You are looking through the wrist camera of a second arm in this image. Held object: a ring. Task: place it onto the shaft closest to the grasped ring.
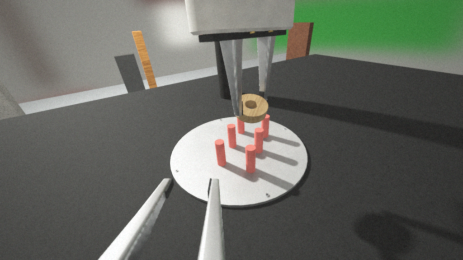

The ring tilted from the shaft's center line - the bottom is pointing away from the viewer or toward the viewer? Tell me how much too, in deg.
17° away
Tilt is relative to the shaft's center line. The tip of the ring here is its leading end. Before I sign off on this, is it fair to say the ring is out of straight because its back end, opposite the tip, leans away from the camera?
No
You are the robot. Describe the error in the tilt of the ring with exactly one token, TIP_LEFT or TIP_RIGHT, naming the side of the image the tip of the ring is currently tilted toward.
TIP_LEFT
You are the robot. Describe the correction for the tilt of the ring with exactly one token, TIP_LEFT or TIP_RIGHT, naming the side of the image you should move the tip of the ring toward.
TIP_RIGHT
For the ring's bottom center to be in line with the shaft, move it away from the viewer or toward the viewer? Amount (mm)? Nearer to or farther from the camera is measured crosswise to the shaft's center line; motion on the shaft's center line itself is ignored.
Can't tell exactly from this view: somewhere between 3.0 mm toward and 8.0 mm away. A closer look or another angle would help.
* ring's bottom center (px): (250, 111)
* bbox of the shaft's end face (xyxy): [245, 144, 255, 150]
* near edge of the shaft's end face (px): (250, 150)
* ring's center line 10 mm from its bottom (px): (251, 106)
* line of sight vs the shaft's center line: 52°
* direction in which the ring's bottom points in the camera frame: [-0.03, 0.65, 0.76]
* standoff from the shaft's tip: 59.4 mm
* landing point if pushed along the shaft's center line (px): (250, 147)
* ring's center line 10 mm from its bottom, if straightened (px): (250, 104)
